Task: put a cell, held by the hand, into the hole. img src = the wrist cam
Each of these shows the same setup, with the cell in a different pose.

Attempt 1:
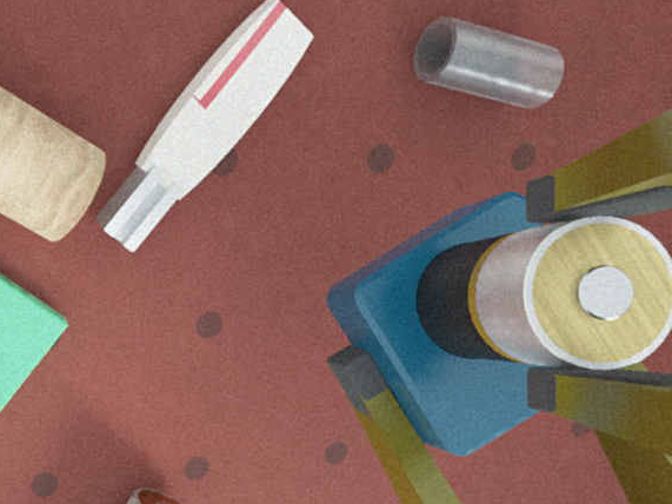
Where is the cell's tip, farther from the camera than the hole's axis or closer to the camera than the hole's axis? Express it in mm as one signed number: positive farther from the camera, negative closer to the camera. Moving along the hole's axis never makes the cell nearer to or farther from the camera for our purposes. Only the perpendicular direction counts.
-0.1
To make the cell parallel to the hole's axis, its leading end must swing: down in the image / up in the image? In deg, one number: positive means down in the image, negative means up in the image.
0
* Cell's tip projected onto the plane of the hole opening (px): [474, 300]

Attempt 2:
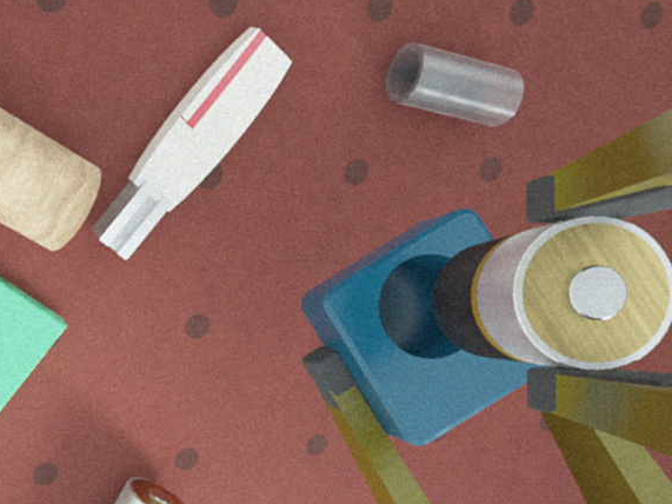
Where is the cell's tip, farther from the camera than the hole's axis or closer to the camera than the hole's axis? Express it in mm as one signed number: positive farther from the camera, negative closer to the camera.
5.2
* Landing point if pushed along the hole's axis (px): [451, 302]

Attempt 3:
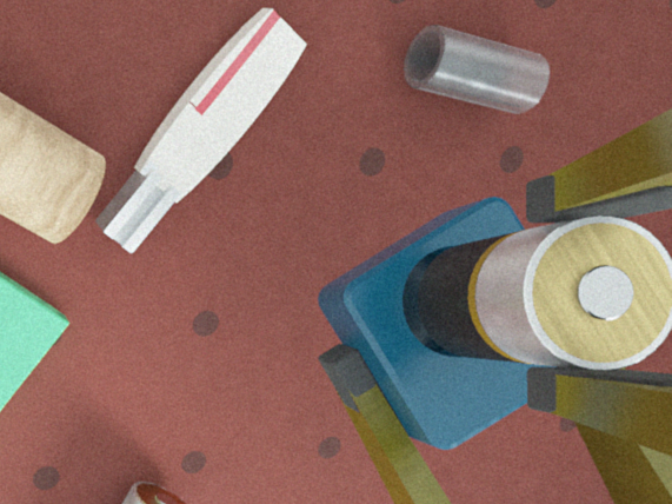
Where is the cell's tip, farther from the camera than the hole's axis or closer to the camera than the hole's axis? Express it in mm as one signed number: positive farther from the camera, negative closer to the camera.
0.0
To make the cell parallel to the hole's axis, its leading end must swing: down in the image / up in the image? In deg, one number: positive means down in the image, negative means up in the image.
0
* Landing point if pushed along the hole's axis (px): [458, 301]

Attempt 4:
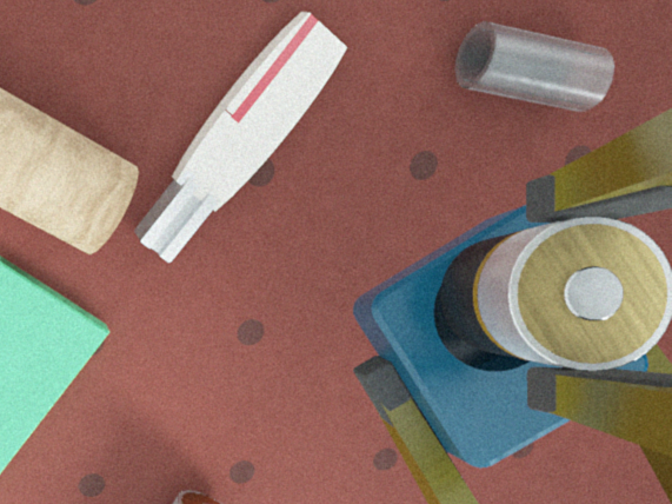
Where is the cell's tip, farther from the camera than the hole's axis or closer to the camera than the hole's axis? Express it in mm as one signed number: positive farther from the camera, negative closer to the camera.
1.3
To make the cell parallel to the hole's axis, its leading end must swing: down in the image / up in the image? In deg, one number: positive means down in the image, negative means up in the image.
1
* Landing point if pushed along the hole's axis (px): [499, 295]

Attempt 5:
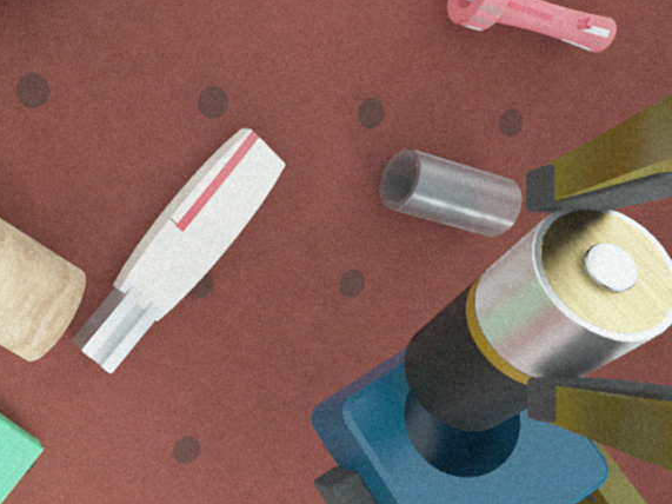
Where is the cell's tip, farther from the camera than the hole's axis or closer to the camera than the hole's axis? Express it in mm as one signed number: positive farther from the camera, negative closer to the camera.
-0.1
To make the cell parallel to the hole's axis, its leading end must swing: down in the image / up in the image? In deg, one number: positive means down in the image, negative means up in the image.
-14
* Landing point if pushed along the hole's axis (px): [452, 376]

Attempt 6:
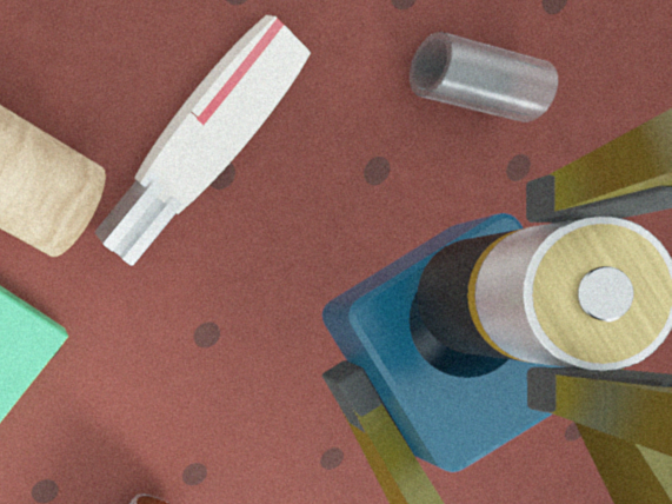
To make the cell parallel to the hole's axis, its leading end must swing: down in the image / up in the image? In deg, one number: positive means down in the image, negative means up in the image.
1
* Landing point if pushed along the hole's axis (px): [466, 296]

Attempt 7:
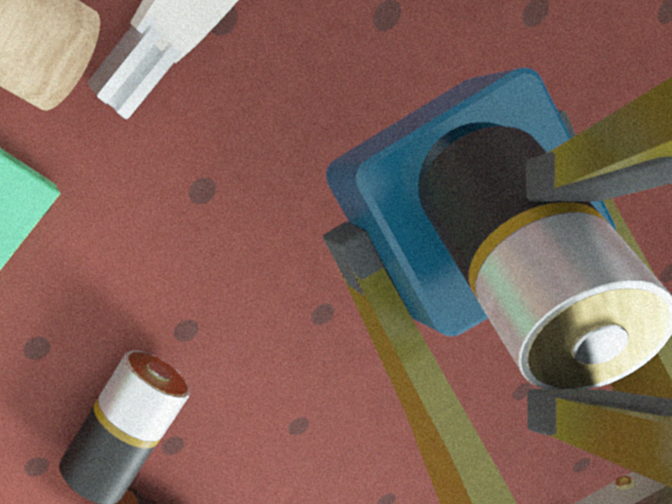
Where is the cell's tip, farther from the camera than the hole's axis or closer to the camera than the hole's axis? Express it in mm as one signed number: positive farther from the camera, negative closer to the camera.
-2.6
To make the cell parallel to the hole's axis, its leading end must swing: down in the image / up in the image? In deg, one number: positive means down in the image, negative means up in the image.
31
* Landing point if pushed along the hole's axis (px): [466, 178]

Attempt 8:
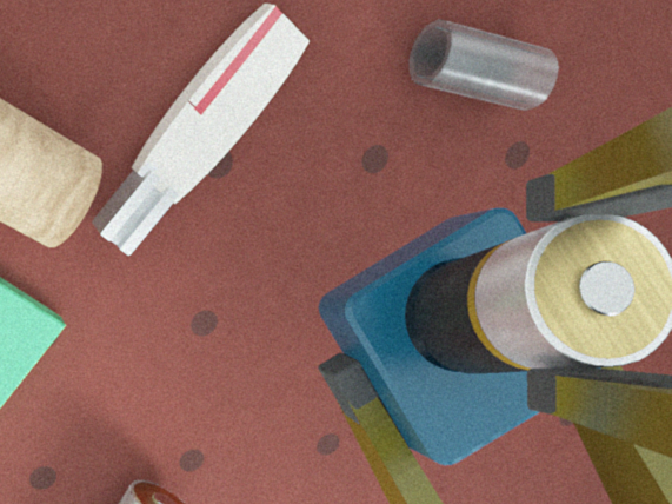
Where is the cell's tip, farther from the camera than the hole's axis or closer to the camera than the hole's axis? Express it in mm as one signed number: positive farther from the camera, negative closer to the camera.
0.1
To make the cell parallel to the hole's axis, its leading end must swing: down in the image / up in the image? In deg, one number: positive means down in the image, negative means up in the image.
-7
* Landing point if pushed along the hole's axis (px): [462, 315]
